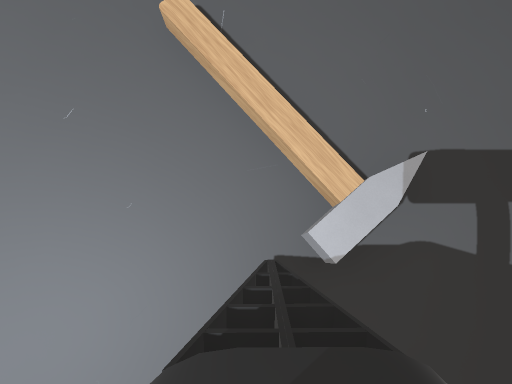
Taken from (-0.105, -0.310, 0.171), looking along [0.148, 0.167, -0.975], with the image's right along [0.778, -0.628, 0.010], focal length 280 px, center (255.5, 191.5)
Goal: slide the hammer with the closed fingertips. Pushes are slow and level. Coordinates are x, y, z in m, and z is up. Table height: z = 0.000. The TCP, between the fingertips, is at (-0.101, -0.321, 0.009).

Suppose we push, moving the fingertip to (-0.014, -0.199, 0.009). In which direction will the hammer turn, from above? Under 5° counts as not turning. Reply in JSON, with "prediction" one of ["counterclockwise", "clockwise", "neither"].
{"prediction": "clockwise"}

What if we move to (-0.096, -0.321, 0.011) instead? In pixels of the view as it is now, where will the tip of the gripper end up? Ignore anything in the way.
(277, 260)

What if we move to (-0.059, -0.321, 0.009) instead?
(325, 219)

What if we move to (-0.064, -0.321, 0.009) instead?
(319, 224)
